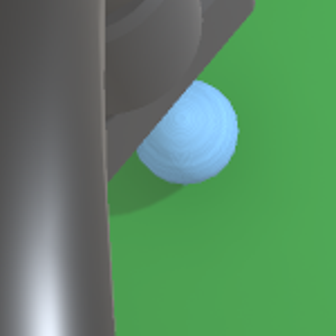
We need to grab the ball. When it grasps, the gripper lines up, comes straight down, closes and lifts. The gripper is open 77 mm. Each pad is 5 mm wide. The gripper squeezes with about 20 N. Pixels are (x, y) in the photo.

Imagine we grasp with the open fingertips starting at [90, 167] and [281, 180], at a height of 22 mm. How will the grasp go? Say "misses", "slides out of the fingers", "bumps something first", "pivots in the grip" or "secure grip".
slides out of the fingers
